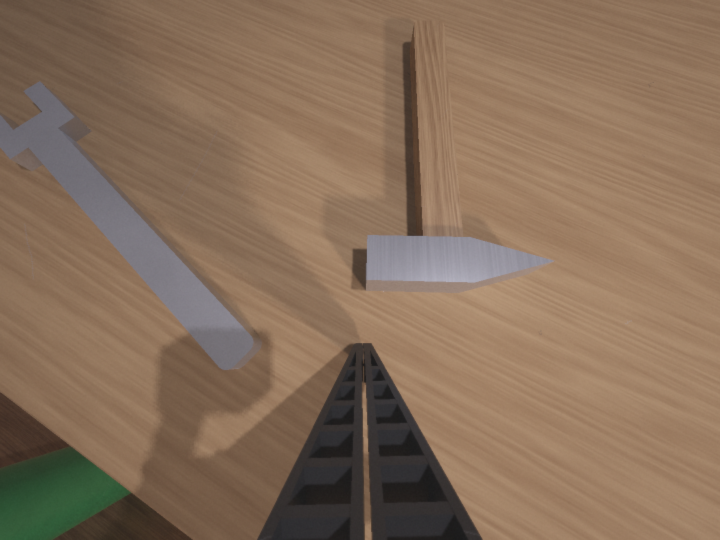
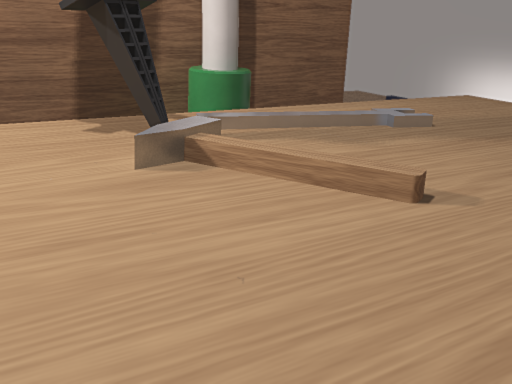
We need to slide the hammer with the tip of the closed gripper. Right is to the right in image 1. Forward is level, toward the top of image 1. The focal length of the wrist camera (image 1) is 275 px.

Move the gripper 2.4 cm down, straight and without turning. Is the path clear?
No

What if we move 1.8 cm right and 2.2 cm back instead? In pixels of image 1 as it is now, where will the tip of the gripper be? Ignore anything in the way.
[401, 402]

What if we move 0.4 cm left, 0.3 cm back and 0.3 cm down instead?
[355, 360]
